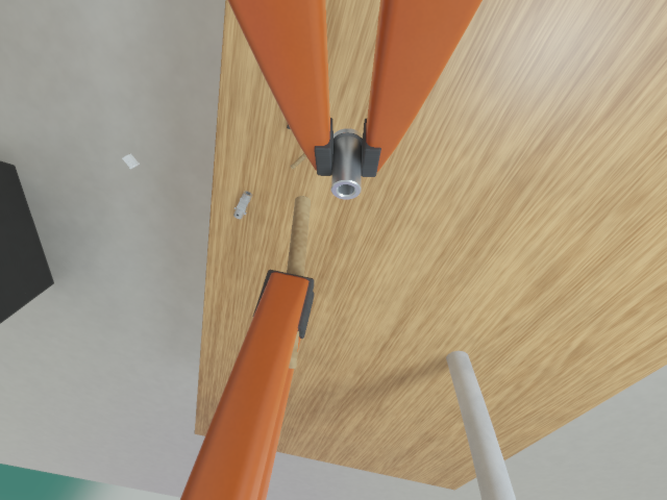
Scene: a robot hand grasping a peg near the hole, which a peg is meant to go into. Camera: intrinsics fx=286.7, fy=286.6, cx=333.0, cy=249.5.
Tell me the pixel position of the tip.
(302, 200)

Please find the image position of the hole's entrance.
(345, 190)

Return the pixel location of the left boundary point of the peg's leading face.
(295, 199)

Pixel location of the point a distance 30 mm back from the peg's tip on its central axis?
(295, 271)

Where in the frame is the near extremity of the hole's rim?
(347, 185)

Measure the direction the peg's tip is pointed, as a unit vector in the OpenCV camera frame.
[0.04, -0.91, 0.42]

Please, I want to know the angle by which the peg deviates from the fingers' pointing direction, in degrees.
9°

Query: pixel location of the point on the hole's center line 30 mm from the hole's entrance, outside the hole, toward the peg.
(343, 262)

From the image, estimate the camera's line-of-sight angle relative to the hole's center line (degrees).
52°

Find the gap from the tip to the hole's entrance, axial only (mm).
2 mm

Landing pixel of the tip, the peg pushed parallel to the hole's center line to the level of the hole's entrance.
(303, 195)

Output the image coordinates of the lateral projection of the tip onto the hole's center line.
(345, 195)

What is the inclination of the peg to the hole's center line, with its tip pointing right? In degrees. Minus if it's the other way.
-1

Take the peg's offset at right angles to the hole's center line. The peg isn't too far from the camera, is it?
Yes, it is.

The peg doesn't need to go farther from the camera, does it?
No, it doesn't.

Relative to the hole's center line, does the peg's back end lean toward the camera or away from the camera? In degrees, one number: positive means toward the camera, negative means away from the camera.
-2
